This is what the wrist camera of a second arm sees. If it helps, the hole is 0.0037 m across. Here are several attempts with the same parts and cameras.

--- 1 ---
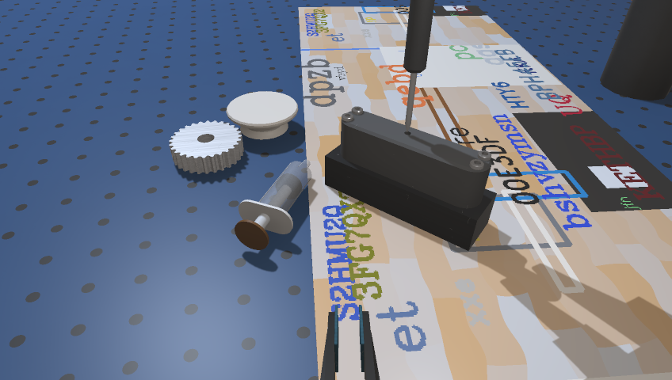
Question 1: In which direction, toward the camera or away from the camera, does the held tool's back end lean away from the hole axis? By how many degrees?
Away, 6.9°
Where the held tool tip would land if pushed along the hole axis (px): [406, 134]
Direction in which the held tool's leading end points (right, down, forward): [-0.03, 0.85, 0.52]

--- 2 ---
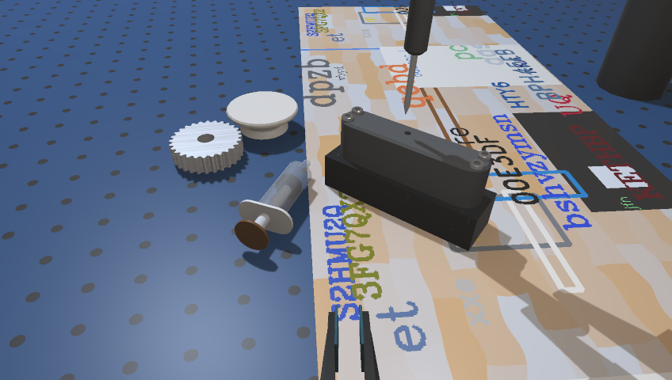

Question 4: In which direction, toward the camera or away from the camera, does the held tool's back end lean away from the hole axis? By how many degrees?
Away, 0.4°
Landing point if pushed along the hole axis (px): [403, 133]
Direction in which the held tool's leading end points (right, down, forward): [-0.04, 0.79, 0.62]

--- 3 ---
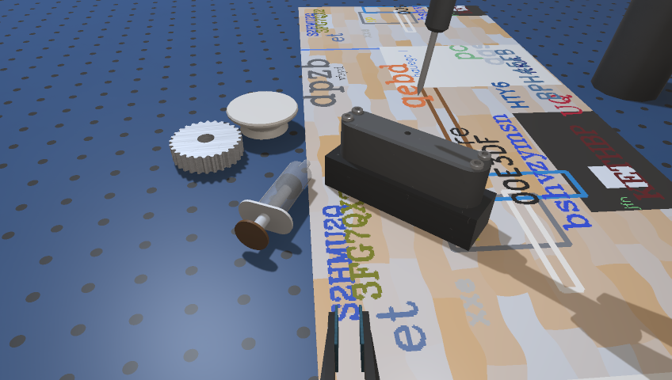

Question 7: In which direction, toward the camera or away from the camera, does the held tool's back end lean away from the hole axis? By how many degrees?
Away, 3.2°
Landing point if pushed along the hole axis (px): [412, 133]
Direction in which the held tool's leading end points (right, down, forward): [-0.14, 0.80, 0.59]

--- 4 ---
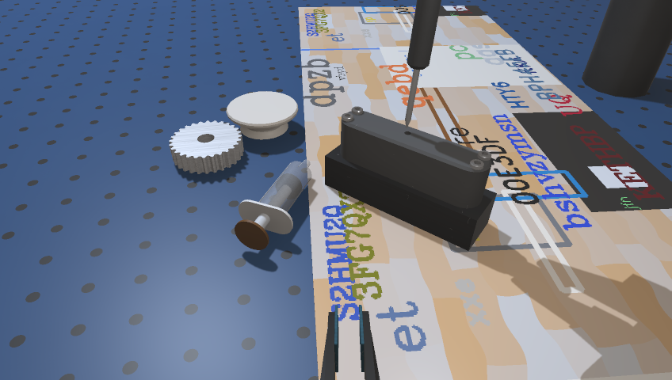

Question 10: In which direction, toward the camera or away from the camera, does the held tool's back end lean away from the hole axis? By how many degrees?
Away, 7.1°
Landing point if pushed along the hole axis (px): [406, 131]
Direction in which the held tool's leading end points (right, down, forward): [-0.08, 0.85, 0.52]

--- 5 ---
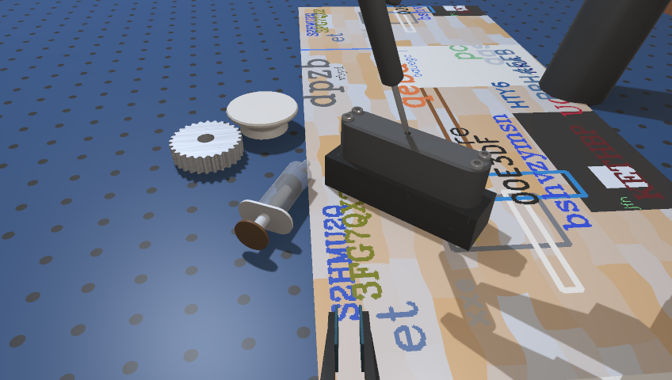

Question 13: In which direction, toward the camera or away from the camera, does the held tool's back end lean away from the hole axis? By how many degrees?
Toward, 9.5°
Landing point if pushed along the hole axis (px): [407, 134]
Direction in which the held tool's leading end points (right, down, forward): [0.31, 0.68, 0.66]

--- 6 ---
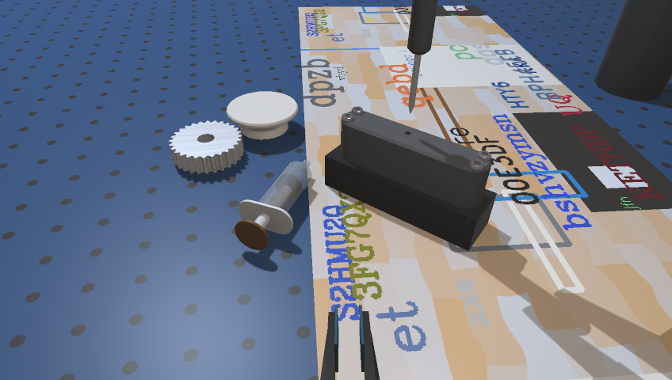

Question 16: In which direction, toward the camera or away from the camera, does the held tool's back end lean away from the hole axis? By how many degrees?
0.0°
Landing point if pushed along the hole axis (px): [407, 133]
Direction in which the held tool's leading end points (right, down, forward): [-0.02, 0.78, 0.62]

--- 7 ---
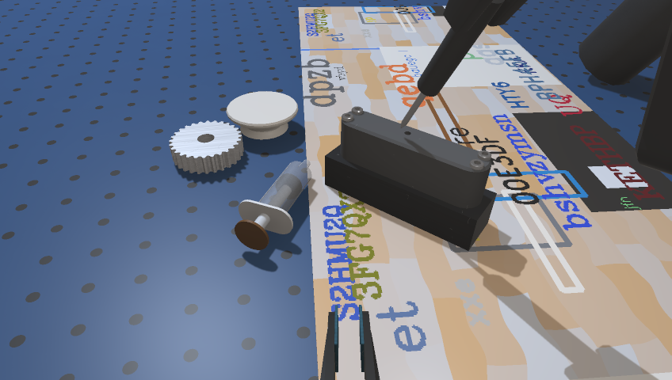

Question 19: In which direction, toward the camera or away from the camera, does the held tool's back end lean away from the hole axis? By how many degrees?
Toward, 23.1°
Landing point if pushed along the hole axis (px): [399, 135]
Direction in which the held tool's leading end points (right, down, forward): [-0.24, 0.42, 0.87]

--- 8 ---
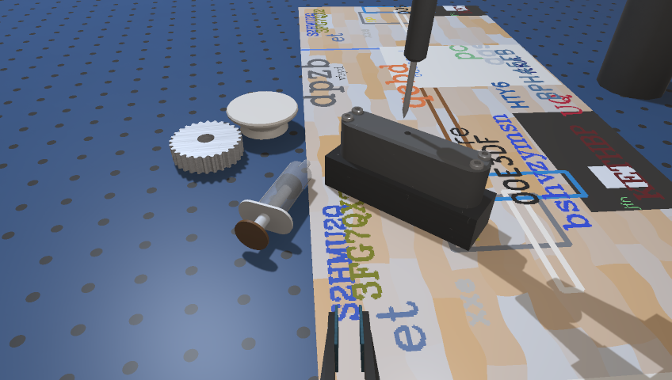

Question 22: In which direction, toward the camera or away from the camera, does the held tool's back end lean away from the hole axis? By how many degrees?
Toward, 0.4°
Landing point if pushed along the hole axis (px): [402, 129]
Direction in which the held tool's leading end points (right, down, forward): [-0.06, 0.77, 0.63]
